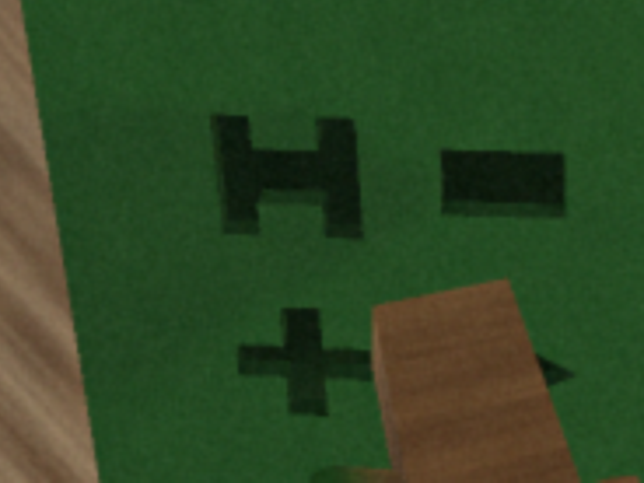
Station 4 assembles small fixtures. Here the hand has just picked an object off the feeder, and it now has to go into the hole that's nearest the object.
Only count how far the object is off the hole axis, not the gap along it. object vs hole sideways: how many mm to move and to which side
3.9 mm, right

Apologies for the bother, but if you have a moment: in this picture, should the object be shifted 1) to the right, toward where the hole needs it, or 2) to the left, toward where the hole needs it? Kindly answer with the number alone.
1

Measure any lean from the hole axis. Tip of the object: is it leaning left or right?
Left.

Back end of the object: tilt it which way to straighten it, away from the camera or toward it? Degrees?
Away from the camera, 4°

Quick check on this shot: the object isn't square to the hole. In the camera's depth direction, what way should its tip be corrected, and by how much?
Toward the camera, 4°

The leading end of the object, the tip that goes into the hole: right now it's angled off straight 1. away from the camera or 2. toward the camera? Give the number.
1

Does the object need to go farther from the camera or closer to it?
Farther from the camera, by 4.9 mm.
